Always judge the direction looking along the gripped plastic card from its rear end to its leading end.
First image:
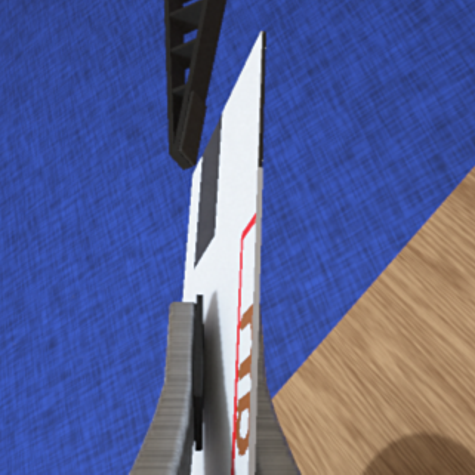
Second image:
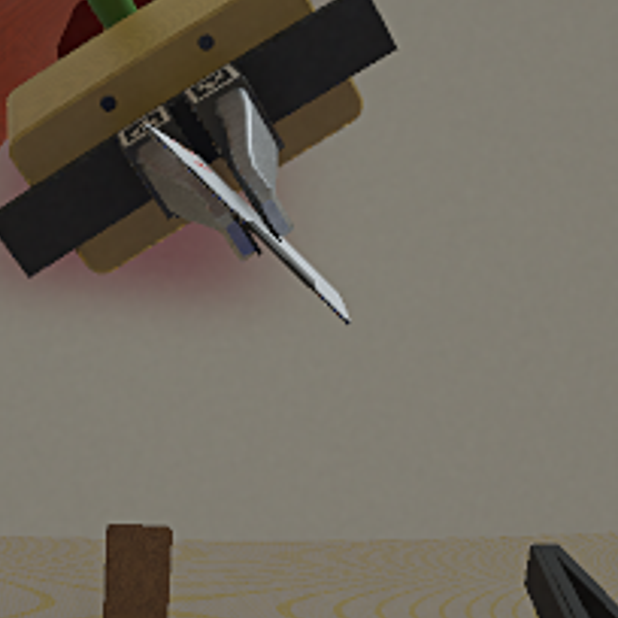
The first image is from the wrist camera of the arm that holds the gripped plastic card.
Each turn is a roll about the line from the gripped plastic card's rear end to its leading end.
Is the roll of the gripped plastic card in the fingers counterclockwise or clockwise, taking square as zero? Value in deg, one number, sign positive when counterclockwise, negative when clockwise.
-14
